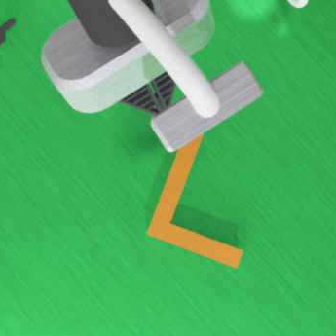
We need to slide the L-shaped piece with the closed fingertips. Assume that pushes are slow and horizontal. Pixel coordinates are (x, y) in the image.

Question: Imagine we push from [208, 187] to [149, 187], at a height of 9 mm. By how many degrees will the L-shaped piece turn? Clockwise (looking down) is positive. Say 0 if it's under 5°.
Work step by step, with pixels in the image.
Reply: In the image, it goes mostly left.
The center of mass is at [187, 199].
The push's line passes above the center of mass.
Pushing left, above the center of mass, turns it counterclockwise.
Answer: -29
